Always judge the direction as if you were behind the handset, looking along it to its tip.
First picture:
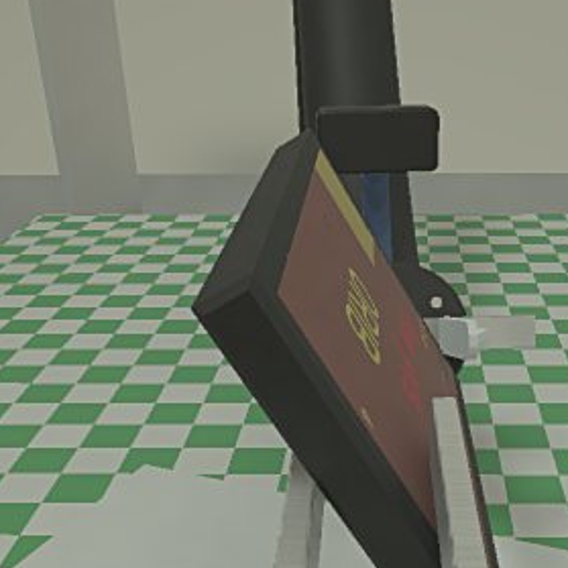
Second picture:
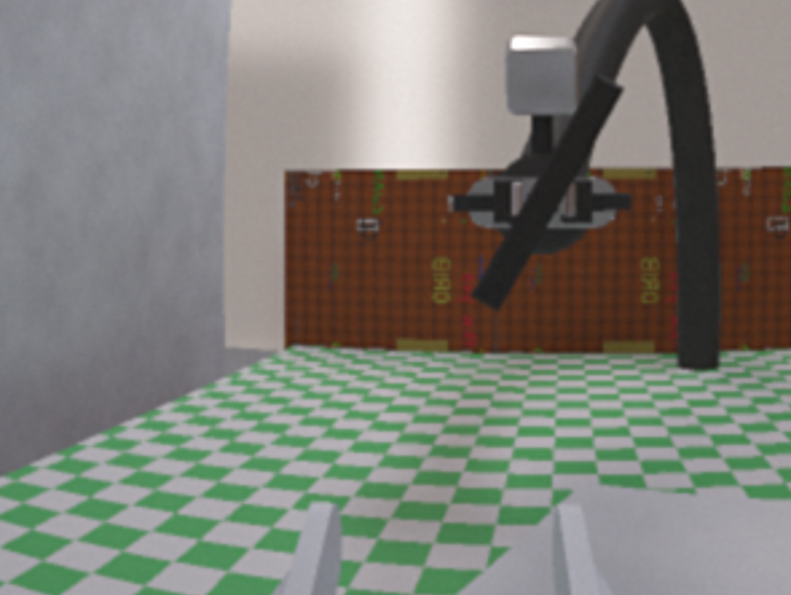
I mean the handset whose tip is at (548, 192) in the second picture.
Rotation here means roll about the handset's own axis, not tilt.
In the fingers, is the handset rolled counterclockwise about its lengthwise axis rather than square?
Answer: yes
